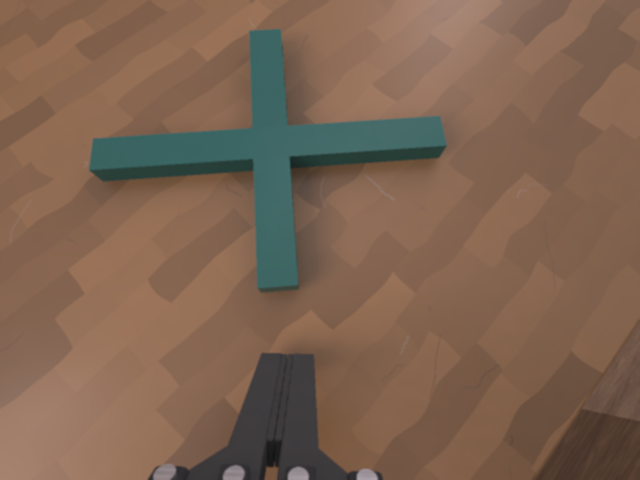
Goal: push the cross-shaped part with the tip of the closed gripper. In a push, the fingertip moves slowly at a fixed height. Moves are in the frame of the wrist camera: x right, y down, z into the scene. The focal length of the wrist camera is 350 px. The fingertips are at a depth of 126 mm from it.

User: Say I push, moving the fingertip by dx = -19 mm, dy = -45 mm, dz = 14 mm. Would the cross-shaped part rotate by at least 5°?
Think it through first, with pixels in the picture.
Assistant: The push goes from [287, 364] to [242, 241].
In the picture, it goes mostly up.
The center of mass is at [271, 148].
The push's line passes left of the center of mass.
Pushing up, left of the center of mass, turns it clockwise.
Answer: Yes.

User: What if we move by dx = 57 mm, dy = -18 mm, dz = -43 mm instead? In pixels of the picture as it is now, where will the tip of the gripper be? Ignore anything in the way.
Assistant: [507, 351]
